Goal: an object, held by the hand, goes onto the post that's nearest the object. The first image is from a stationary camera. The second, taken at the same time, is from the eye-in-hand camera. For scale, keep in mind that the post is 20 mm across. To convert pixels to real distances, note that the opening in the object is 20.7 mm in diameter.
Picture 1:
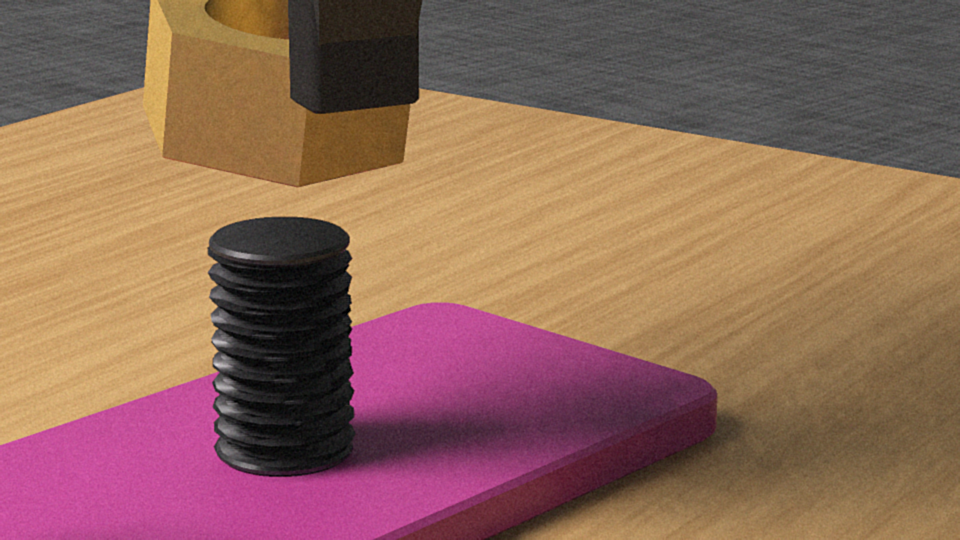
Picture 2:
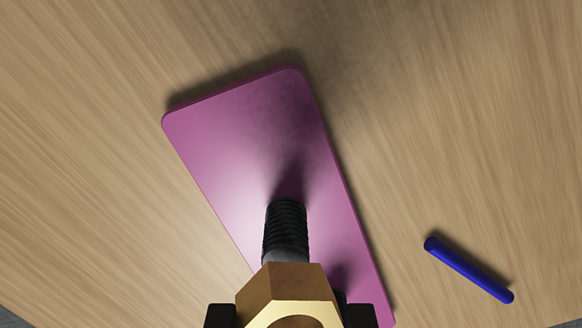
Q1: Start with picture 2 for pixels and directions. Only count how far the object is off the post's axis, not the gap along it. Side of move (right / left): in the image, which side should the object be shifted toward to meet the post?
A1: Left
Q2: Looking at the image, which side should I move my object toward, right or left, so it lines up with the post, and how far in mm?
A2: Left, 0.6 mm
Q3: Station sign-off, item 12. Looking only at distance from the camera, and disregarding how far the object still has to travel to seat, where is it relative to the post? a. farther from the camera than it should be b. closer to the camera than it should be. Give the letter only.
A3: a
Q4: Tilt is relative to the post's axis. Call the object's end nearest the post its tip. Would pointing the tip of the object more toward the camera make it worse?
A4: No
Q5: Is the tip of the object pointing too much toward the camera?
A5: No
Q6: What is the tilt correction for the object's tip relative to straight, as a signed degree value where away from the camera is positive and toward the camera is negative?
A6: -4°
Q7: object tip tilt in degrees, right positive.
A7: -8
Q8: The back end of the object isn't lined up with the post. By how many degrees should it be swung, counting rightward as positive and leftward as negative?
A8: -8°
